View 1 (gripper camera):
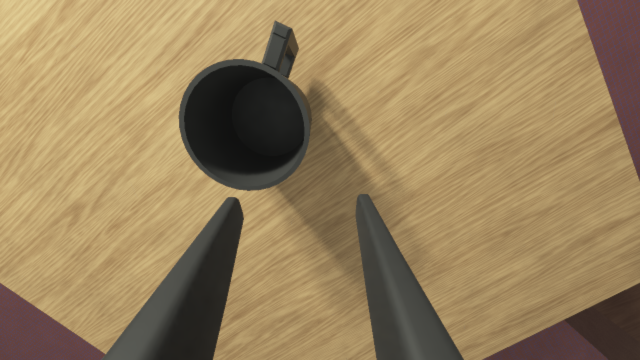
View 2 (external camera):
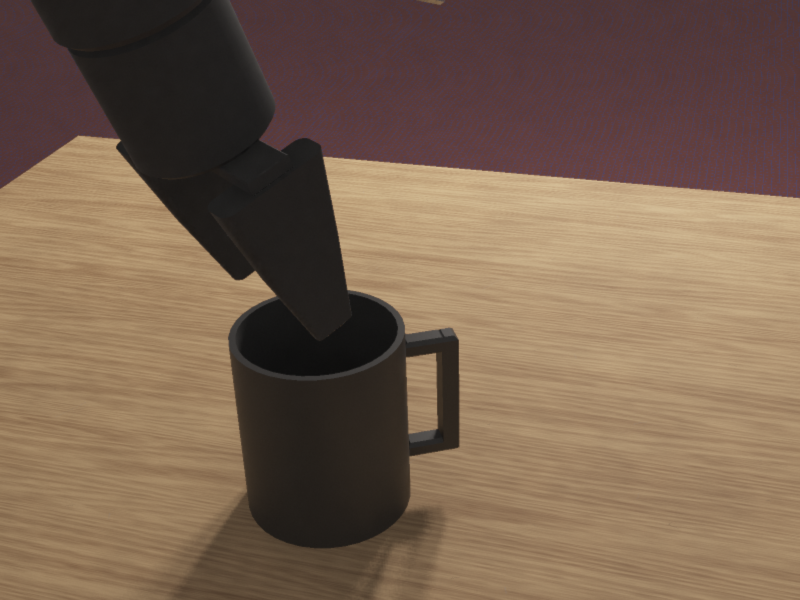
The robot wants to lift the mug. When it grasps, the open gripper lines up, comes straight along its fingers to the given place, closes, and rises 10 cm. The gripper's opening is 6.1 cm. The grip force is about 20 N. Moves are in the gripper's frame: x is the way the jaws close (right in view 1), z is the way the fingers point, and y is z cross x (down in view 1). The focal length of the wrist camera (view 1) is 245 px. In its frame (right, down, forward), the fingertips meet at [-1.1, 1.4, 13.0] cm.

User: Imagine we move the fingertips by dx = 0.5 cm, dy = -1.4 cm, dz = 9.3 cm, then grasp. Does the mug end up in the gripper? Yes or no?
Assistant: Yes

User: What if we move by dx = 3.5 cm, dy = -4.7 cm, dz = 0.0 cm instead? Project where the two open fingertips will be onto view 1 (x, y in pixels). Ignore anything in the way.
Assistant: [301, 125] and [448, 122]

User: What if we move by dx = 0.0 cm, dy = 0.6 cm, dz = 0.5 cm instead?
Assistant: [245, 209] and [354, 206]

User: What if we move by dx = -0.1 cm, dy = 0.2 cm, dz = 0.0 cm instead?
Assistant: [240, 210] and [354, 207]

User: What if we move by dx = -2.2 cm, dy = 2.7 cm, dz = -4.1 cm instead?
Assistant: [185, 311] and [315, 308]
